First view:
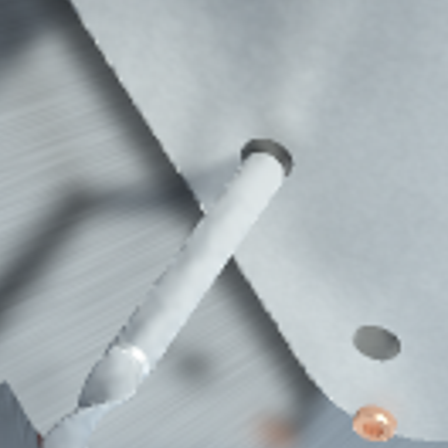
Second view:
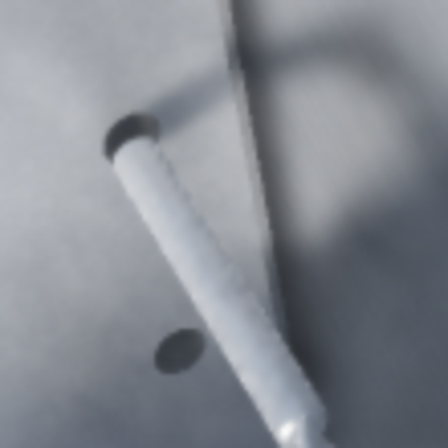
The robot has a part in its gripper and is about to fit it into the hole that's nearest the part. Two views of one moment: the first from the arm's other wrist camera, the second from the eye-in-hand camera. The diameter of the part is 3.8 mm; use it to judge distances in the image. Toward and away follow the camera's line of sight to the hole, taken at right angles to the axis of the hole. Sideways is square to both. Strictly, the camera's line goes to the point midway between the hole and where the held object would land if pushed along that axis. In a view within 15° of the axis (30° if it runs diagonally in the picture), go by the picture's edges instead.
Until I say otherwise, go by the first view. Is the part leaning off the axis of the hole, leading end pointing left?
No

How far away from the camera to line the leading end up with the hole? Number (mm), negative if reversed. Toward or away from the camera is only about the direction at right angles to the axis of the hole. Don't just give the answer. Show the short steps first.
The first view: leading end at [265, 168], hole at [266, 159]
The second view: leading end at [134, 153], hole at [132, 139]
Let g be the gap along the axis, d the offset away from the first view's camera, and s the offset to the right in the first view
s ≈ 0.2 mm
In the first view it looks 0.8 mm out along the axis: 0.7 g + 0.71 d = 0.8
In the second view it looks 1.0 mm out along the axis: 0.65 g - 0.34 d - 0.68 s = 1.0
Solving: g = 1.5 mm, d = -0.4 mm
Final answer: 0.4

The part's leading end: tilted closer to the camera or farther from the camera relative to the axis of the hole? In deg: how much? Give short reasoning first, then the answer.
If it were straight, the part would be seen about 45° from end-on
It's seen about 39° from end-on
Its back end leans 45 - 39 = 6° closer to the camera, so its leading end points farther from the camera
Final answer: Farther, 6°

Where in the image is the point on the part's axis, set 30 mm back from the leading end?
[116, 377]

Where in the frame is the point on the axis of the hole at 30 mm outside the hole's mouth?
[149, 409]

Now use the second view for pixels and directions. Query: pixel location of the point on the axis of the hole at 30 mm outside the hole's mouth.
[304, 387]

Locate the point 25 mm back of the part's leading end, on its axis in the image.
[282, 394]

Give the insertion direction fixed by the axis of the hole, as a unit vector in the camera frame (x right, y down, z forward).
[-0.51, -0.41, 0.76]

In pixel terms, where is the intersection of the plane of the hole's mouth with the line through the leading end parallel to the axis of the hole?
[126, 142]

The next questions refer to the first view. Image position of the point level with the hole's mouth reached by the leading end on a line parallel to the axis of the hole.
[270, 157]
